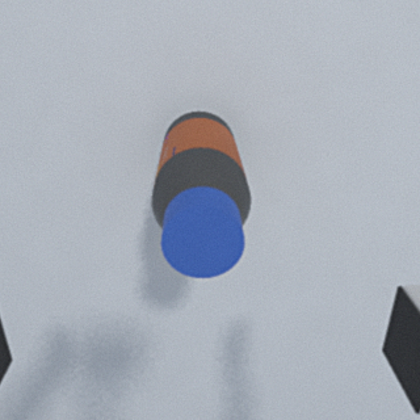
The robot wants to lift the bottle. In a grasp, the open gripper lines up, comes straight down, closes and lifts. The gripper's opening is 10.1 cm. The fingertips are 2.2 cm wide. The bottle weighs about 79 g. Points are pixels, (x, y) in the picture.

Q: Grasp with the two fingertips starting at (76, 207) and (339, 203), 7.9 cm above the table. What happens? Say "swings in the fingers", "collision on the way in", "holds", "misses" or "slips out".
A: holds
